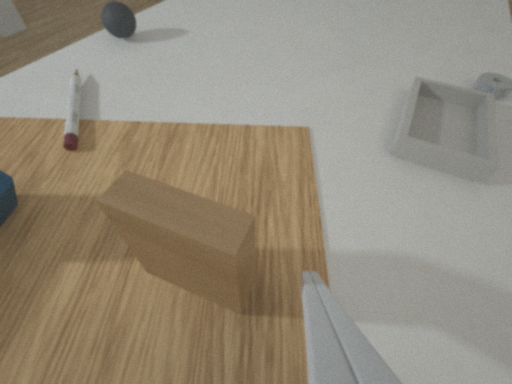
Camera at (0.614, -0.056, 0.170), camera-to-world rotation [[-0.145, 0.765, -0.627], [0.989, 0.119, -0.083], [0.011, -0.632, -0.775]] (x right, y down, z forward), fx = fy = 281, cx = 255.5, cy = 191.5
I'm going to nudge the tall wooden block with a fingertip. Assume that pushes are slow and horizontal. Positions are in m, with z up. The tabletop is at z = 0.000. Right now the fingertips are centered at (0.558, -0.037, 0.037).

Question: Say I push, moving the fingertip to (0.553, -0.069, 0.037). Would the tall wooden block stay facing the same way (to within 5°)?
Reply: Yes.
